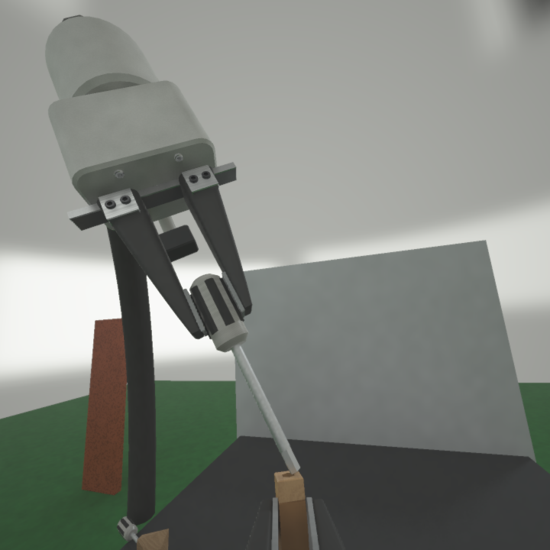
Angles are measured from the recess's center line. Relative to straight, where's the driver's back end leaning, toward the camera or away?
It's leaning toward the camera.

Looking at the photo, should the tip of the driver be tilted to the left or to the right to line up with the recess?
To the left.

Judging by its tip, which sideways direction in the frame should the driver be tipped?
Left

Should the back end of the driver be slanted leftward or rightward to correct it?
It should be slanted rightward.

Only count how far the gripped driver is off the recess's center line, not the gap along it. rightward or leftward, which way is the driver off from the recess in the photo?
rightward

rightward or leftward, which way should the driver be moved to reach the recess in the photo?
leftward
